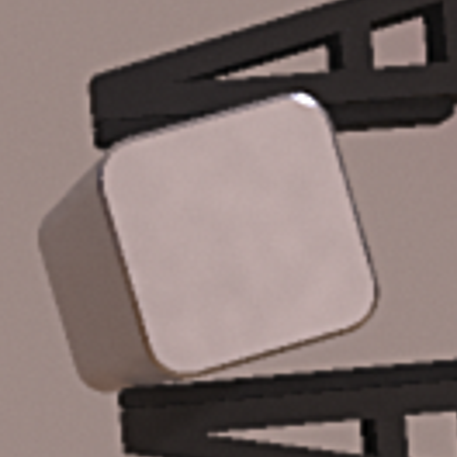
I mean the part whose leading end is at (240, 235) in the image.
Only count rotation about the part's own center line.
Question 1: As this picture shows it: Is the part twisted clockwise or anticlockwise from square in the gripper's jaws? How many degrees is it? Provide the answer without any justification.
11° anticlockwise
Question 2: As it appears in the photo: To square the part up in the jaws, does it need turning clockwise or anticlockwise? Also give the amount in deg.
11° clockwise
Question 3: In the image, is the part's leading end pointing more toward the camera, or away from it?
Toward
